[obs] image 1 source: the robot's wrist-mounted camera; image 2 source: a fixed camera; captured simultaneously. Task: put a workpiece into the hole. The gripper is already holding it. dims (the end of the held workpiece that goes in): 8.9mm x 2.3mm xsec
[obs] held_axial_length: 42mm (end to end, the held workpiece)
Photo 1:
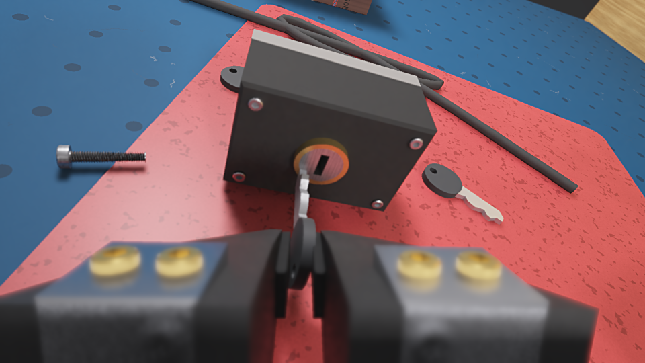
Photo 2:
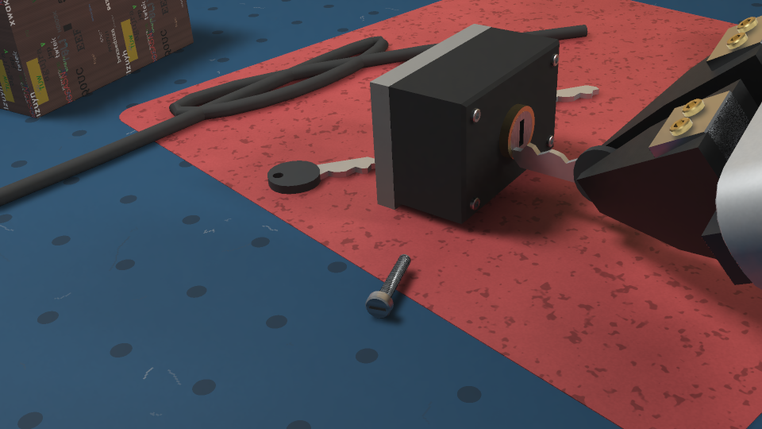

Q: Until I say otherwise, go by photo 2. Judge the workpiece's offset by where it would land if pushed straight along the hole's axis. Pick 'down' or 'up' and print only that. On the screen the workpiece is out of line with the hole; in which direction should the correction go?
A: up
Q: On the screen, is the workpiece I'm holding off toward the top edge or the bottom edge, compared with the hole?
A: bottom
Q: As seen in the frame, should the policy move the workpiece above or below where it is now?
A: Above
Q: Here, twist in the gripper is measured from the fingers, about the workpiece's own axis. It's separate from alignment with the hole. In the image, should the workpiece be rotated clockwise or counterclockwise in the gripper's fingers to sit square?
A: counterclockwise
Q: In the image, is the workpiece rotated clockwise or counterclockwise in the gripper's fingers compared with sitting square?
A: clockwise
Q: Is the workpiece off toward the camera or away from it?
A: toward
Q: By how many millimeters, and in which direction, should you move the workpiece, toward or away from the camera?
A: 2.3 mm away from the camera
